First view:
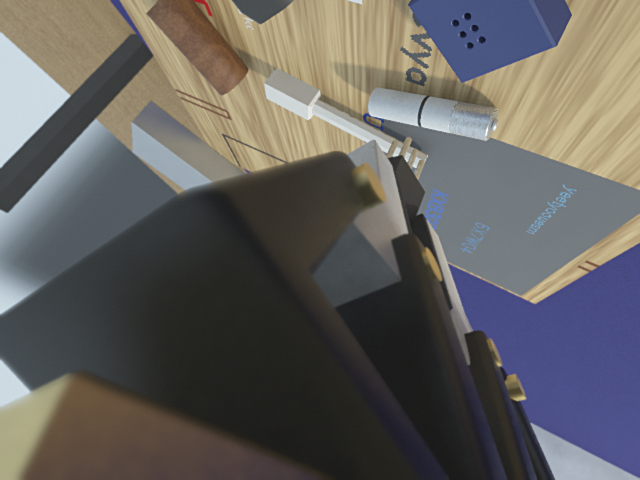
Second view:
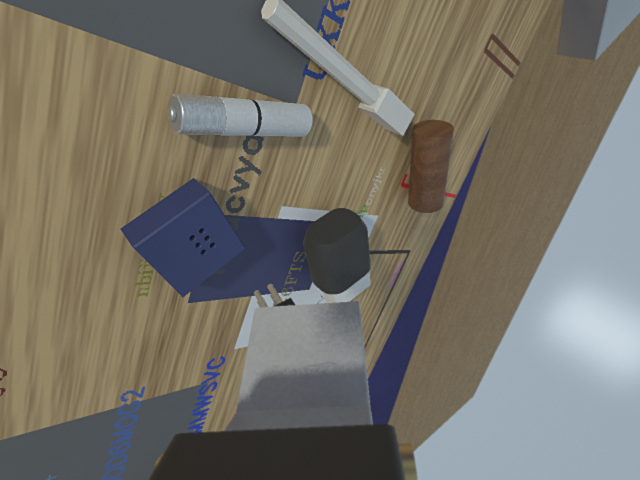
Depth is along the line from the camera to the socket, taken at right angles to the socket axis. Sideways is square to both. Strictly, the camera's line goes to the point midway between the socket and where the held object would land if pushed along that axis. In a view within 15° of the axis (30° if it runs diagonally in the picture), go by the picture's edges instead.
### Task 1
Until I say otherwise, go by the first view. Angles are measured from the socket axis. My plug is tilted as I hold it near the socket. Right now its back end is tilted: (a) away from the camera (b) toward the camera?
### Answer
b

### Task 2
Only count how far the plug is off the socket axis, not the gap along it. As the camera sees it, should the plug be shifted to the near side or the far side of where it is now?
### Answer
the near side

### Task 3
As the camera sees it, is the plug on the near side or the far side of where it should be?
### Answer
the far side

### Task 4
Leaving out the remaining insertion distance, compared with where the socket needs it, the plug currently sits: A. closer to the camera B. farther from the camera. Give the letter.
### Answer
B

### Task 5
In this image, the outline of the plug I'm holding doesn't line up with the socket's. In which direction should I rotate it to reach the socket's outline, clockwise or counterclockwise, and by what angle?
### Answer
Counterclockwise, 10.2°.

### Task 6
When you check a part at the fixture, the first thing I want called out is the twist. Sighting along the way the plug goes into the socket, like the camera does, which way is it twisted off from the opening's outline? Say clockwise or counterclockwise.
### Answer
clockwise

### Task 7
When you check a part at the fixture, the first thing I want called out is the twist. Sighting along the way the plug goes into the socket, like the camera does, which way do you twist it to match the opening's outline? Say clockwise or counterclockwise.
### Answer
counterclockwise

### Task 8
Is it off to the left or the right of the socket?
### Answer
right

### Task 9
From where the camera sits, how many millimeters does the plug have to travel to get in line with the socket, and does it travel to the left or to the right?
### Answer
2 mm, to the left

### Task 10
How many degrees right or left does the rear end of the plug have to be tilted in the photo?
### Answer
5.3° left.

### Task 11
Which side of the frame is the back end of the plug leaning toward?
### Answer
Right

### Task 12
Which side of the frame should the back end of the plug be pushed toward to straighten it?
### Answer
Left
